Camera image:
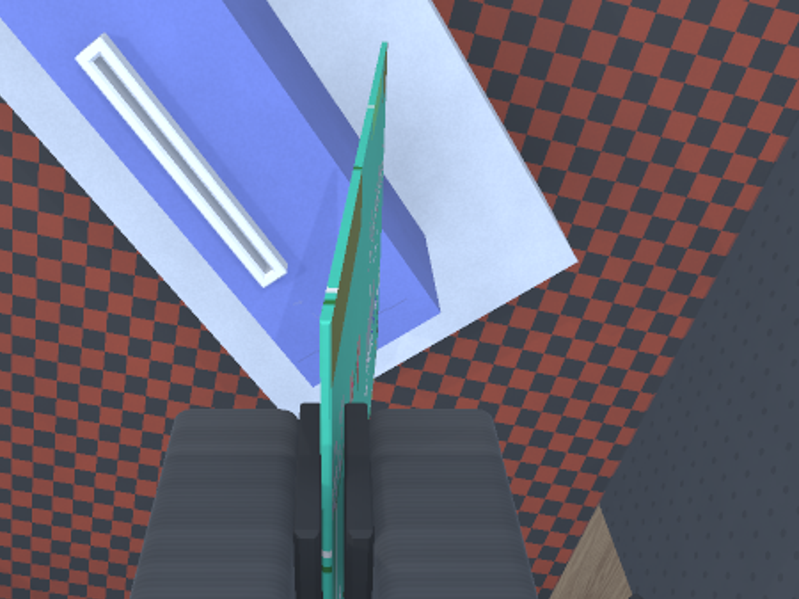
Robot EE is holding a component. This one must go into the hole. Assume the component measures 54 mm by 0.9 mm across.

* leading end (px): [379, 209]
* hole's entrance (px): [188, 174]
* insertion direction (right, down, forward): [0.00, -0.59, 0.81]
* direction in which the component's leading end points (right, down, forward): [0.10, -0.59, 0.80]
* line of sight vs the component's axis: 23 degrees
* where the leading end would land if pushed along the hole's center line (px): [372, 142]
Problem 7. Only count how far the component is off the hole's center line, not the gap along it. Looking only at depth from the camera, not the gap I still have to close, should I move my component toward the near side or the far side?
Toward the far side.
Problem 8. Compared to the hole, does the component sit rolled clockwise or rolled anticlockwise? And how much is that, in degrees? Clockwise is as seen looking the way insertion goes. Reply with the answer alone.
clockwise, 35 degrees
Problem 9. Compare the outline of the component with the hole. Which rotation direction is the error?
Clockwise
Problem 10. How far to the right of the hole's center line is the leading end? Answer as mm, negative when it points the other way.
36
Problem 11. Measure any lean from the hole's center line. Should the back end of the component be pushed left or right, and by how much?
Right, 5°
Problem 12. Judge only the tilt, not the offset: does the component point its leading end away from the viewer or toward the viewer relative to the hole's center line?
toward
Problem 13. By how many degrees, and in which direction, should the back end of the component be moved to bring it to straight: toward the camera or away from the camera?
2°, toward the camera
